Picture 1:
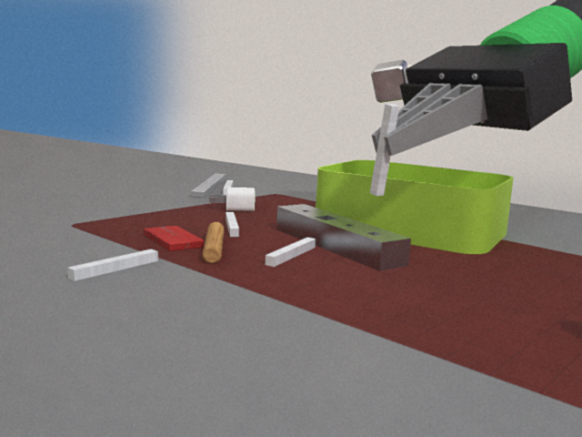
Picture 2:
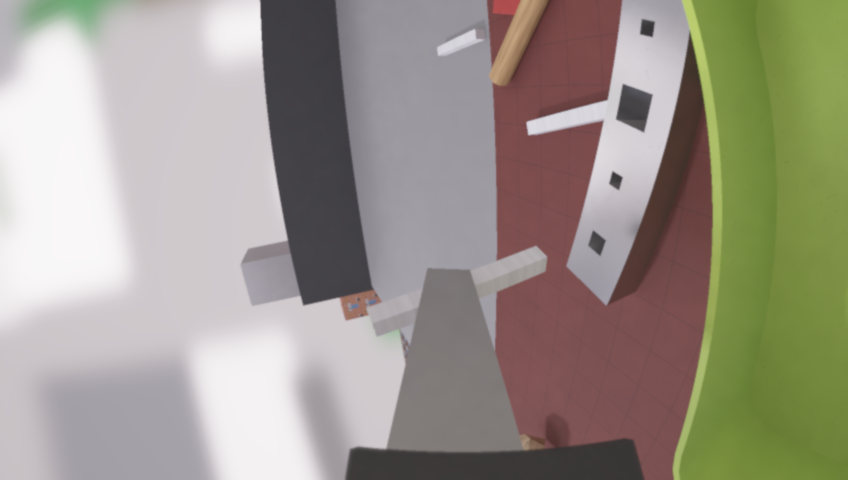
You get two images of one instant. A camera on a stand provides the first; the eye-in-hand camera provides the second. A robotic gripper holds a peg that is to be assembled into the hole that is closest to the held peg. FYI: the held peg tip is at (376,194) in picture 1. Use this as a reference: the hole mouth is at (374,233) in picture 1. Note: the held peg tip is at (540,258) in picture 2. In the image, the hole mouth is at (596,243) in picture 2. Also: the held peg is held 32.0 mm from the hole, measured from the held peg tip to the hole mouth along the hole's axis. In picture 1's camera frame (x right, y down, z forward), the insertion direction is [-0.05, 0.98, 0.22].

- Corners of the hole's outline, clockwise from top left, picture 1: (366,233), (374,231), (382,234), (373,235)
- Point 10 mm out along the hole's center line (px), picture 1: (375,221)
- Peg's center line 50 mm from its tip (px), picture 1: (387,130)
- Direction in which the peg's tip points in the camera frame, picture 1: [-0.12, 0.94, 0.33]
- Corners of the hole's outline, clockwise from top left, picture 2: (592,229), (606,240), (600,256), (587,245)
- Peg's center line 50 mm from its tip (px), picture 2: (423,304)
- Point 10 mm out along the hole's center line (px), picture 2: (581,247)
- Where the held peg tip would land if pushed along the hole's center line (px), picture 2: (595,242)
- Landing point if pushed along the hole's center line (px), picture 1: (373,233)
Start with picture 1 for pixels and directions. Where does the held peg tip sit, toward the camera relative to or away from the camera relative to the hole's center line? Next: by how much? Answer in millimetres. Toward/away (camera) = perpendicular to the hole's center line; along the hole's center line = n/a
Toward, 0.6 mm
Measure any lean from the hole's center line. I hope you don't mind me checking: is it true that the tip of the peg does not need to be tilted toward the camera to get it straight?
No
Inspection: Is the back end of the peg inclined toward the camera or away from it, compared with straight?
The back end is inclined 6° toward the camera.
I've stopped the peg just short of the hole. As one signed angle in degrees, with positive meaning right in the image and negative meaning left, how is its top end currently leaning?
5°
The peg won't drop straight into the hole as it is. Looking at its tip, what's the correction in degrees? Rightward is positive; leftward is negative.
+5°
